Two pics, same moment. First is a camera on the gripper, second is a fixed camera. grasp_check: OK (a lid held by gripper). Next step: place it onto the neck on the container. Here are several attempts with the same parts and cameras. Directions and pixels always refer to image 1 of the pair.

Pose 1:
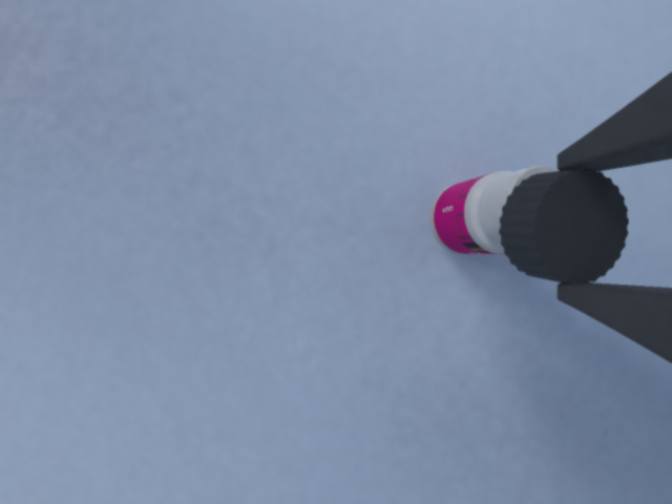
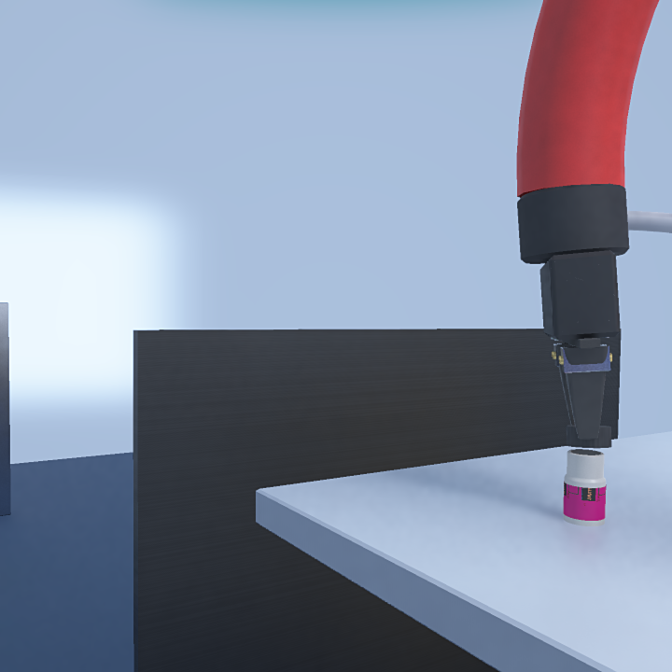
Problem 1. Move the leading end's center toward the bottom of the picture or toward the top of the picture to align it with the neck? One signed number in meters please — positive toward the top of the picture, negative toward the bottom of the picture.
0.0056
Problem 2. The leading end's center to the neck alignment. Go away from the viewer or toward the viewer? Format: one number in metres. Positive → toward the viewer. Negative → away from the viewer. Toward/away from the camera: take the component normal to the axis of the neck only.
-0.0035
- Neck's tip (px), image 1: [544, 206]

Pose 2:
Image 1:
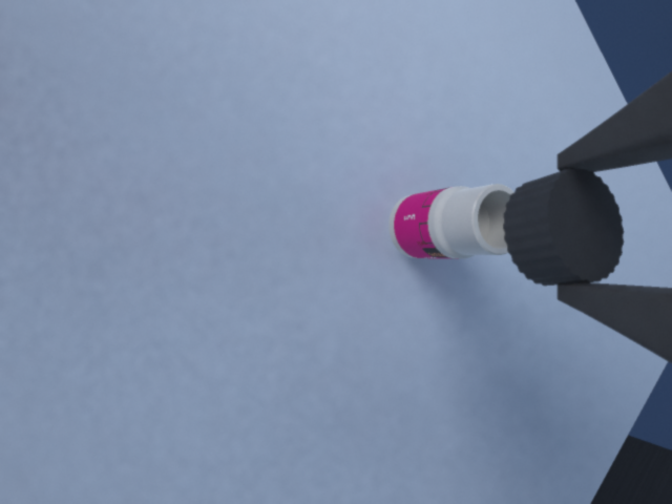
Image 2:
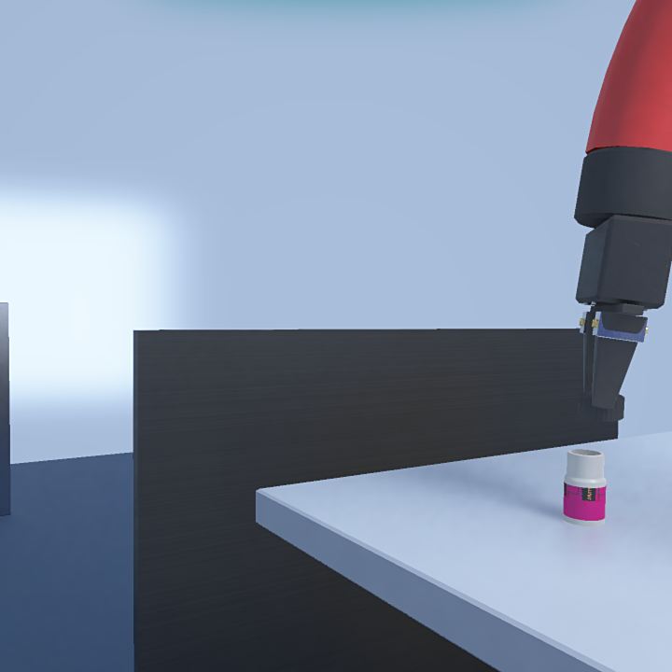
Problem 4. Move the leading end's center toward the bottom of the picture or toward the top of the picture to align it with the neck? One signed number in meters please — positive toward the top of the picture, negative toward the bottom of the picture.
0.0051
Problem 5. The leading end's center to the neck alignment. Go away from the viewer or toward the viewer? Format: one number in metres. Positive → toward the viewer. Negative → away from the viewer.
-0.0110
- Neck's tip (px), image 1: [499, 219]

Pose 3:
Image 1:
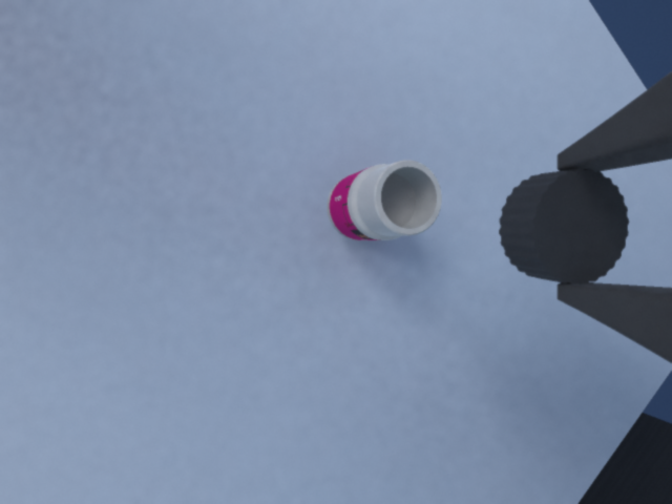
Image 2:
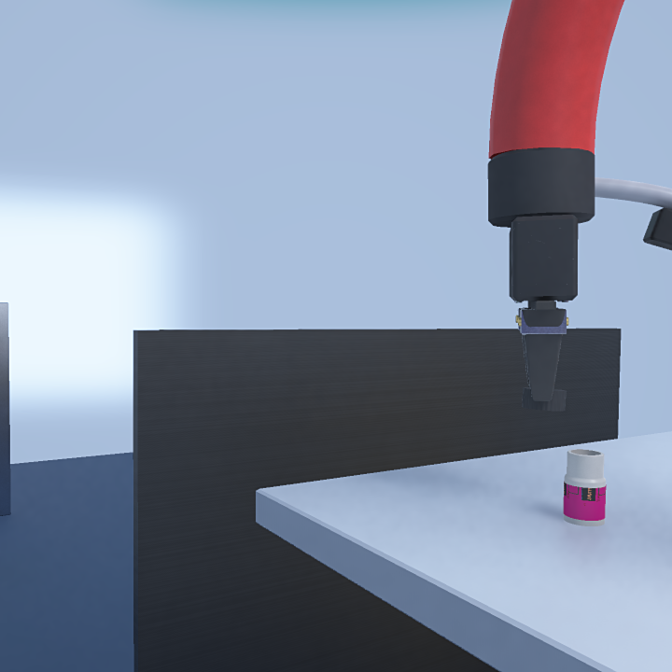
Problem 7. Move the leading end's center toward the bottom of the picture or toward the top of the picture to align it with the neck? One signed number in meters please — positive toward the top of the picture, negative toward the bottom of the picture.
0.0131
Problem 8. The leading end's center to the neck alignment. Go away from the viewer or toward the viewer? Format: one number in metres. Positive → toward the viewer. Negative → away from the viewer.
0.0280
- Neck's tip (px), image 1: [409, 197]

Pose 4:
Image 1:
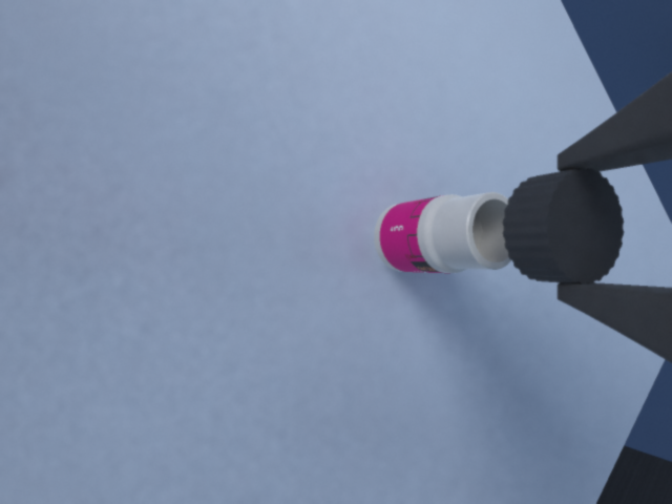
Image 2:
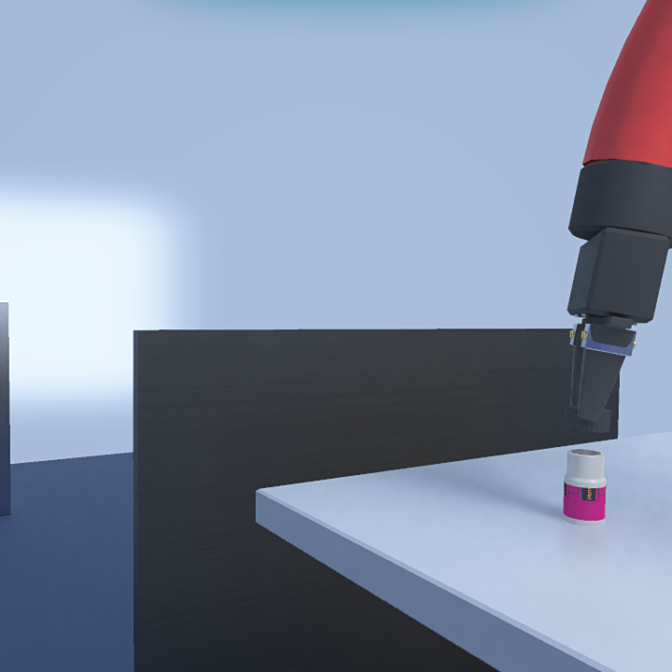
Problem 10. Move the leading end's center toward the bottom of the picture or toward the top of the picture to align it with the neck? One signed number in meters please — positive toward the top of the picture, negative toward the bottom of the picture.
0.0003
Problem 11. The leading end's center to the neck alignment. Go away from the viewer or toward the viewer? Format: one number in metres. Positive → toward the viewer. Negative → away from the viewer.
-0.0002
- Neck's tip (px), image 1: [495, 230]

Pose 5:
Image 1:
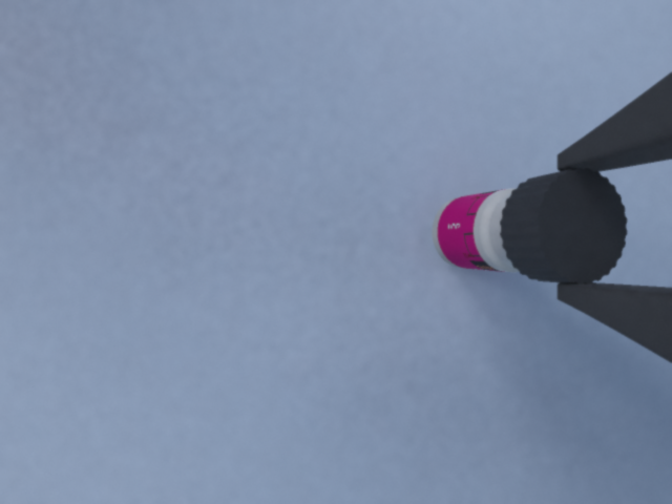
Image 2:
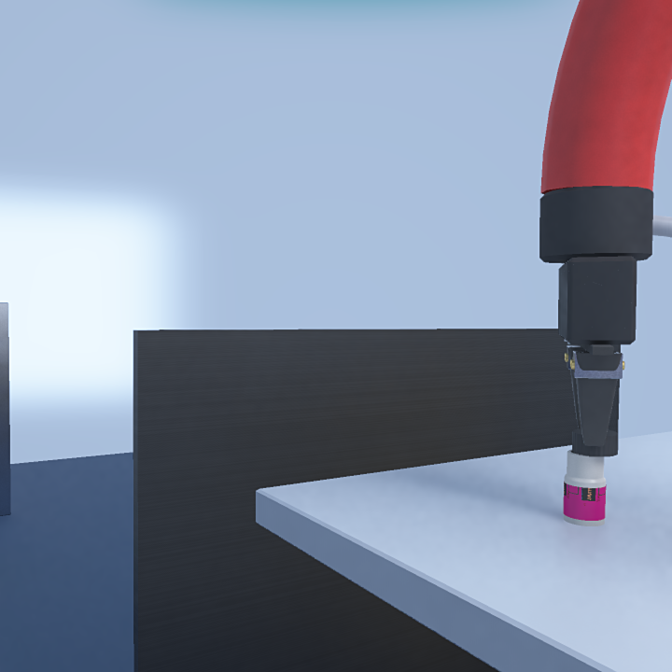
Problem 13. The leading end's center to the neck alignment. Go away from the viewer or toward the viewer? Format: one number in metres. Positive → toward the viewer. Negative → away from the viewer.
-0.0062
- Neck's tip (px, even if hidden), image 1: [558, 228]

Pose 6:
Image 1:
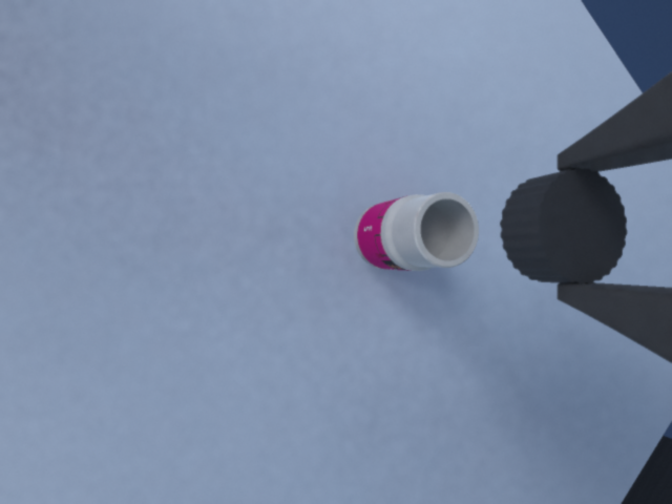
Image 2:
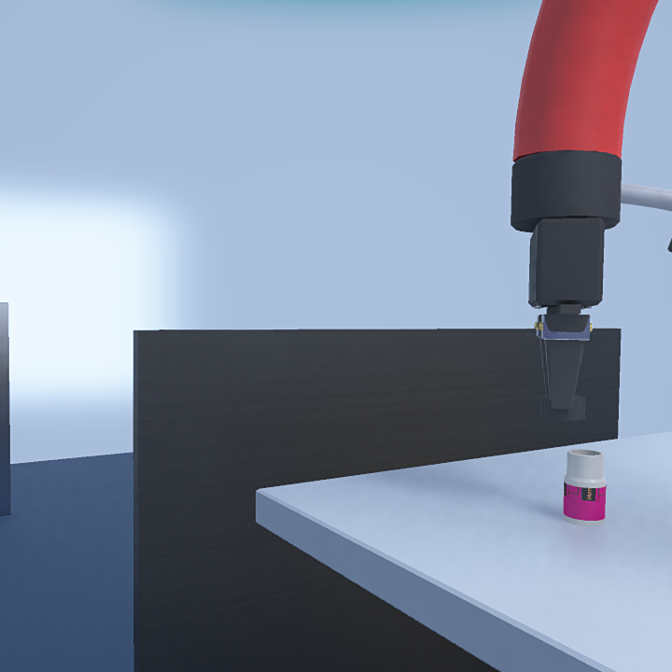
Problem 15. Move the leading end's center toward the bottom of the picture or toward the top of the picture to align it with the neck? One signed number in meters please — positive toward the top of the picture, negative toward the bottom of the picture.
0.0025
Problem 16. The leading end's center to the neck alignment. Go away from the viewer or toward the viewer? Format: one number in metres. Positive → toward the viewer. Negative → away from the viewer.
0.0162
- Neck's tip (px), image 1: [447, 229]
